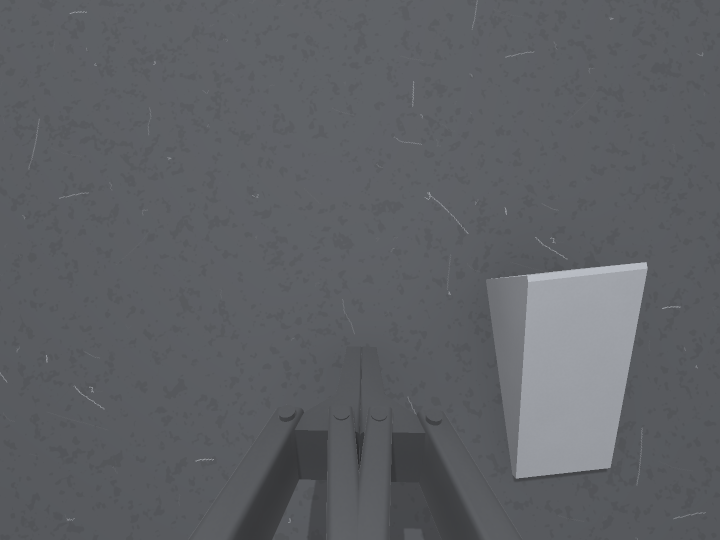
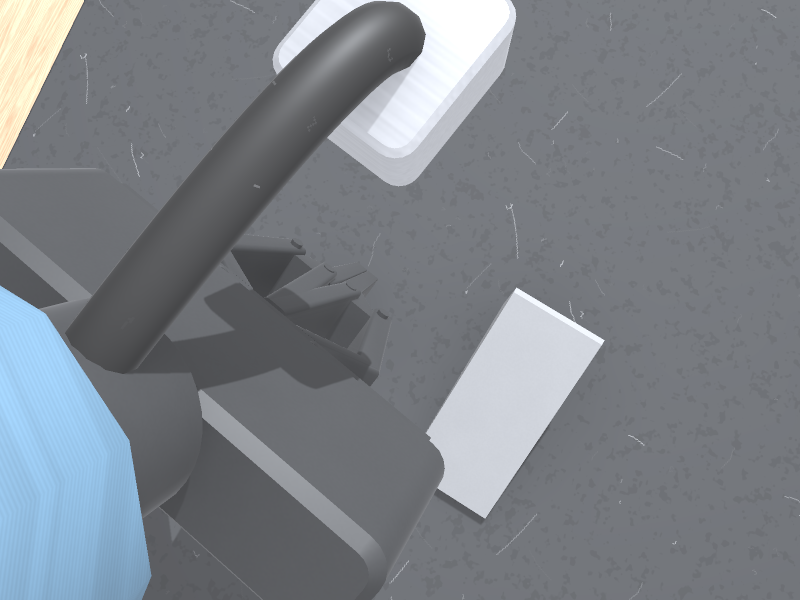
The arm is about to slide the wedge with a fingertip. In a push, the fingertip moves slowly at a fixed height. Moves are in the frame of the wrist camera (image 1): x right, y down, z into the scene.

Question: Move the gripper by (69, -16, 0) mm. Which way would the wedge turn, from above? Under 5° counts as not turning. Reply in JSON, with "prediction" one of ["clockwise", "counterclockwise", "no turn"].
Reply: {"prediction": "clockwise"}
